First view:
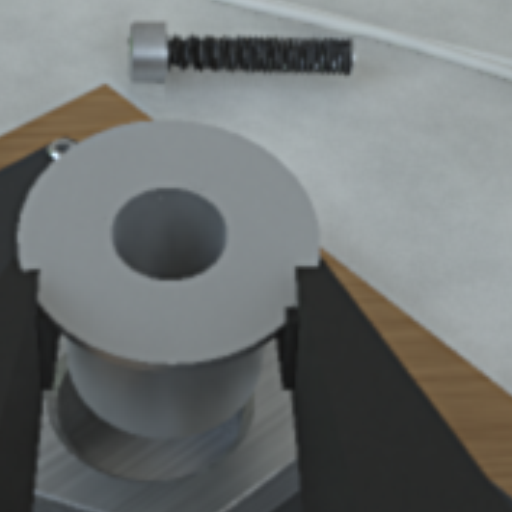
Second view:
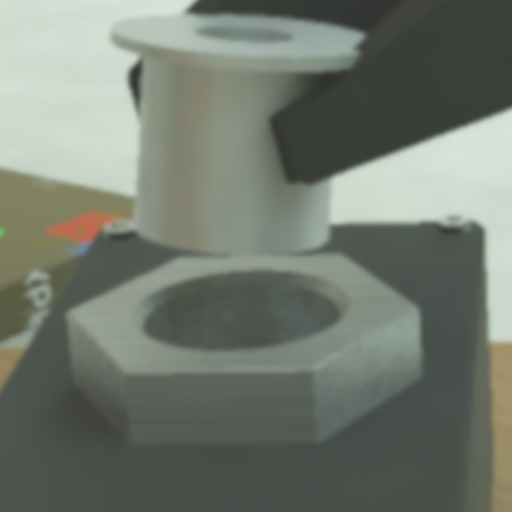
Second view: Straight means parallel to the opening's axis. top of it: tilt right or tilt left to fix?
left
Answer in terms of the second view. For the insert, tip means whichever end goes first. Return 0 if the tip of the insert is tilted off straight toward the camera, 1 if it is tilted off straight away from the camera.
0
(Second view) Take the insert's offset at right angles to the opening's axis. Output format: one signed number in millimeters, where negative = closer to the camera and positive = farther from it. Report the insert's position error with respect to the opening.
1.9
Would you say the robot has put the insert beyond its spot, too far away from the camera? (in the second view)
Yes
